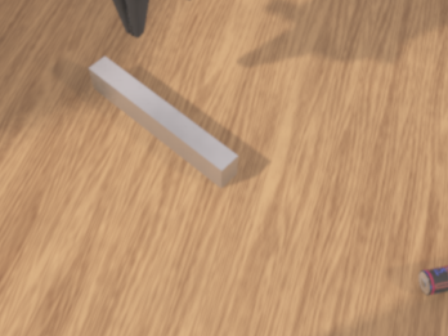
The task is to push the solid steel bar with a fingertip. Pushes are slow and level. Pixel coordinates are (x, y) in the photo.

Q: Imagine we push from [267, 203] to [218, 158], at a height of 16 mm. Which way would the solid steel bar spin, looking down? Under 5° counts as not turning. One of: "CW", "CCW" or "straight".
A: straight
